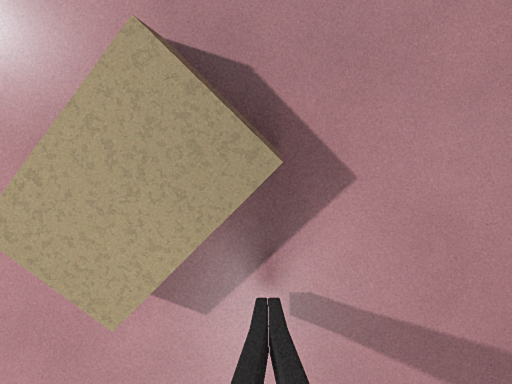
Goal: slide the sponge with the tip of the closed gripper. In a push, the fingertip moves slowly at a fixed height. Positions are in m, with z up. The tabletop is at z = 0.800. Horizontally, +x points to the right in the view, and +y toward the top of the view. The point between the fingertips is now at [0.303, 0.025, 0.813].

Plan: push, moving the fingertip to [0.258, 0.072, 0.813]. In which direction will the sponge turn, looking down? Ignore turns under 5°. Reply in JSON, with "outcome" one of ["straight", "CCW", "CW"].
{"outcome": "straight"}
